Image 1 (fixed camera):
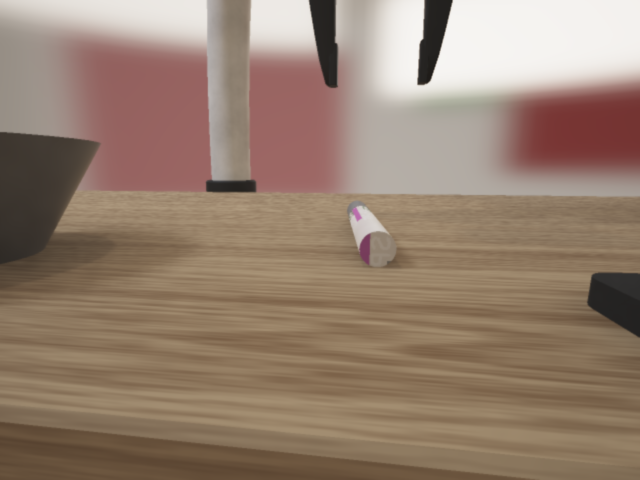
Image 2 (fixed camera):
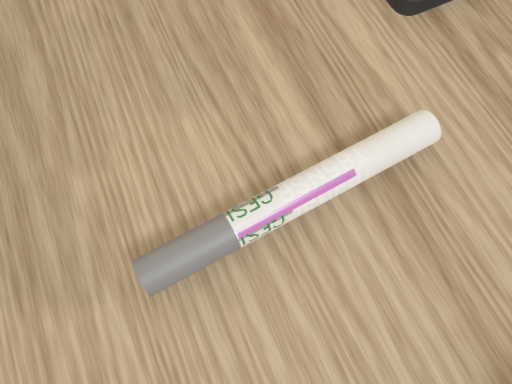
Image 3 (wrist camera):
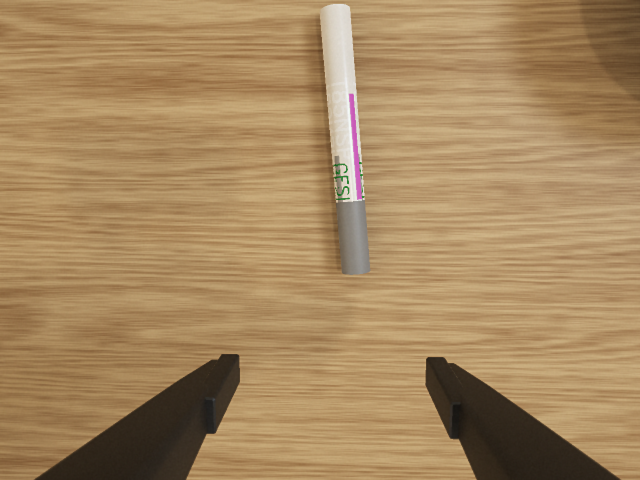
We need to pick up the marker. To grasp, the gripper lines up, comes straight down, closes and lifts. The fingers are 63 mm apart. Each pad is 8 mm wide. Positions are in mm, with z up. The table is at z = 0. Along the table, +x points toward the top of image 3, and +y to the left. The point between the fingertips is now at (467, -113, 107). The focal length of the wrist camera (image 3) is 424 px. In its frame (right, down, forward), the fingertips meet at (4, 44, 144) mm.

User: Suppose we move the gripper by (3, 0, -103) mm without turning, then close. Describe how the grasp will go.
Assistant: The fingers miss it, and close on air.
